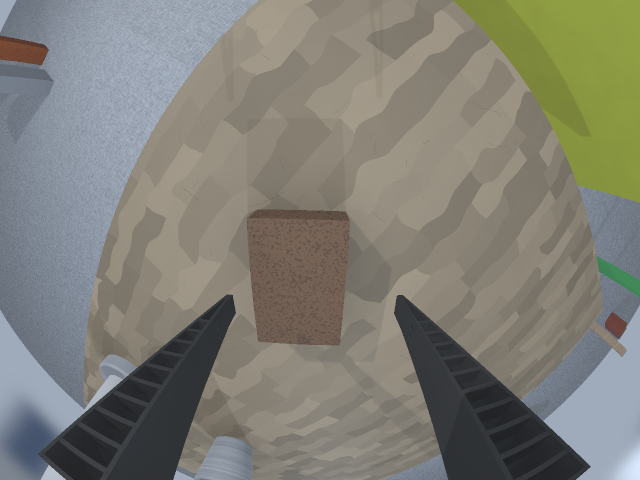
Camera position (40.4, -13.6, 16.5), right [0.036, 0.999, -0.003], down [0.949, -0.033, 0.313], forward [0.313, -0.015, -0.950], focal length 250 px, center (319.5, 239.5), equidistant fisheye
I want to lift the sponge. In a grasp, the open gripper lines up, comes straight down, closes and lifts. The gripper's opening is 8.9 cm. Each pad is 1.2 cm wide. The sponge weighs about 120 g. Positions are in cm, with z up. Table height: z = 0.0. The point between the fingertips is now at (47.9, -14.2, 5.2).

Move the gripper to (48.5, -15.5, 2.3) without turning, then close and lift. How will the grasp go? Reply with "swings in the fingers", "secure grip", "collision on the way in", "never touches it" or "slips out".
secure grip

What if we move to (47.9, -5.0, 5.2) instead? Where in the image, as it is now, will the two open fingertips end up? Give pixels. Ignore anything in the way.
(400, 299) and (518, 288)

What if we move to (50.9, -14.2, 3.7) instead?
(249, 328) and (384, 329)
